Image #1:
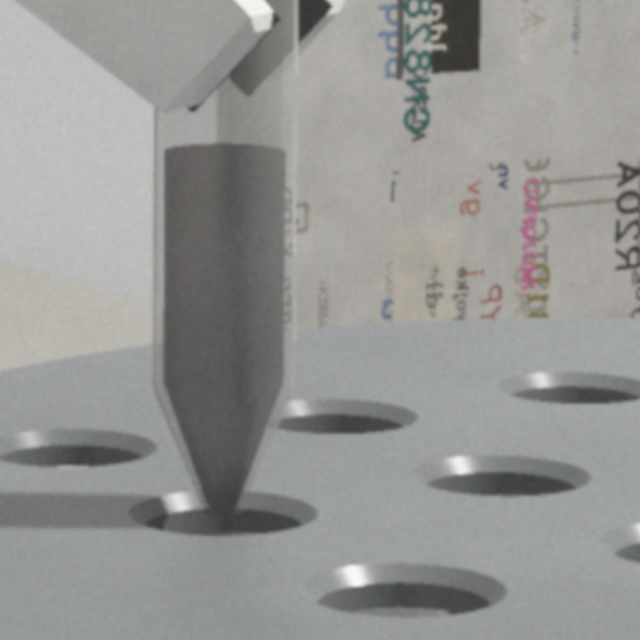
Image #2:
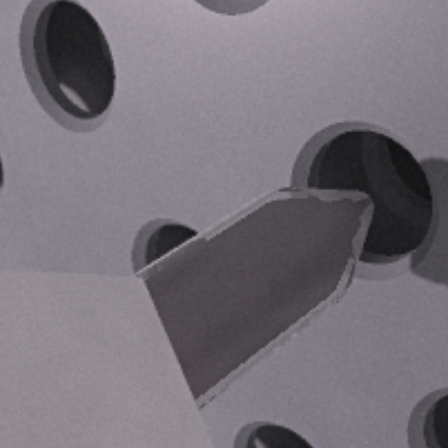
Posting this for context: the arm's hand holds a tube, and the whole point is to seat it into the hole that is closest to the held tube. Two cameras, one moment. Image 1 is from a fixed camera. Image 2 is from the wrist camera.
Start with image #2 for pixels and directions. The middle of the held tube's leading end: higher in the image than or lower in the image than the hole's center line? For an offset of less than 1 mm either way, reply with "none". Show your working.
Leading end at (360, 205), hole at (360, 204)
Gap along the axis ≈ 0.2 mm
Pushed straight in, it lands at (360, 205)
Its miss has a component of 1.3 px down in the image
Scale that way ≈ 6.42 px/mm
Offset = 1.3 / 6.42 = 0.2 mm
Final answer: none
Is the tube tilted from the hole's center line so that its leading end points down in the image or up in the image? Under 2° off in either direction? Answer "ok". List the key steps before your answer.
Leading end at (360, 205)
30 mm back along its center line: (243, 288)
If it were straight, that would be at (243, 288)
The difference has a component of 0.0 px up in the image
At about 7.25 px/mm, that's 0.0 / 7.25 = 0.0 mm
Its tail end leans asin(0.0 / 30) = 0° that way
Final answer: ok
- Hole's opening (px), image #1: (223, 512)
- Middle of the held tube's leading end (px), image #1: (222, 511)
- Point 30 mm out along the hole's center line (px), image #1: (224, 296)
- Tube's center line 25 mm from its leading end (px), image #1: (223, 331)
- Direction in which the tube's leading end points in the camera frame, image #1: [-0.02, 0.99, 0.15]
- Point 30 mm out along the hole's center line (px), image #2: (243, 286)
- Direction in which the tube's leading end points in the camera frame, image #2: [0.69, -0.51, 0.52]
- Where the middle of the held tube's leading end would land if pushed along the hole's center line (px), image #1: (222, 512)
